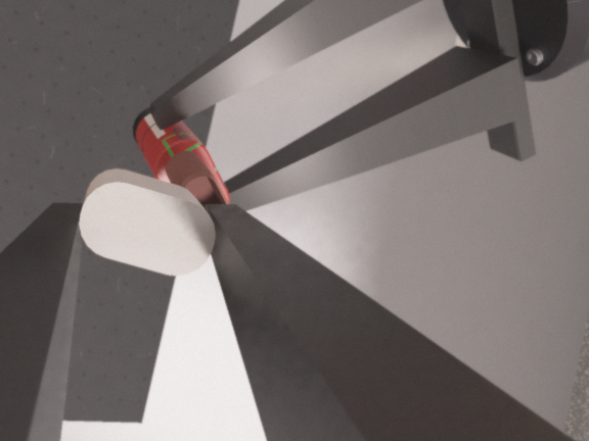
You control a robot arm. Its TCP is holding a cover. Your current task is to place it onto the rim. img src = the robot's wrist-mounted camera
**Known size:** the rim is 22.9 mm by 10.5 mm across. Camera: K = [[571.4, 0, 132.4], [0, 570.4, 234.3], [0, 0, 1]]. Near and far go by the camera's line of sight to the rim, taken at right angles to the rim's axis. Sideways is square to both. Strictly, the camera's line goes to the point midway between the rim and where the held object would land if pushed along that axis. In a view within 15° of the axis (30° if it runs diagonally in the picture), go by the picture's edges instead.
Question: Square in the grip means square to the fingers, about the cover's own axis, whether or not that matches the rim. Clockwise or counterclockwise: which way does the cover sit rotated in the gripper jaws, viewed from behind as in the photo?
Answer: Clockwise

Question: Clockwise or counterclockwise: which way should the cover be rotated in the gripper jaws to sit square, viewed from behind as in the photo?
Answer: Counterclockwise

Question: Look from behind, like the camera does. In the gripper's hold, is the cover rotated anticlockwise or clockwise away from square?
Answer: It's rotated clockwise by 16 degrees.

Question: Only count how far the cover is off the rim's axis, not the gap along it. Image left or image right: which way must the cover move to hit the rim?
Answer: Image right

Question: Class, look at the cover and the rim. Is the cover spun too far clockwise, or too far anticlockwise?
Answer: anticlockwise

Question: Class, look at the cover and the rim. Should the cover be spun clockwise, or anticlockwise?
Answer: clockwise

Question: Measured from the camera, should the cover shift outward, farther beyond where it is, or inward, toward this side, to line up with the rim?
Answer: Outward

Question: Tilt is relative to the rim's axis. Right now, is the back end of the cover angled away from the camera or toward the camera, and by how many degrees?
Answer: Toward the camera, 14 degrees

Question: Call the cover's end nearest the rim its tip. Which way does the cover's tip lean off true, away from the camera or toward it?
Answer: Away
